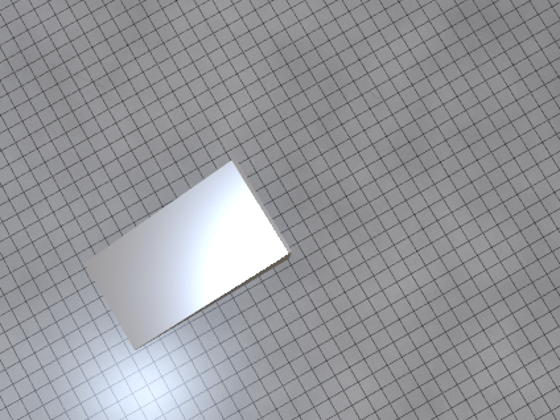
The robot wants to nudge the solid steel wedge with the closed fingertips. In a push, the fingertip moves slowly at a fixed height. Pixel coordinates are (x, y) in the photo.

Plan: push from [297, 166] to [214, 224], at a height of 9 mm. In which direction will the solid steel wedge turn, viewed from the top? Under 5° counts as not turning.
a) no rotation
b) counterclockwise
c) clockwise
b
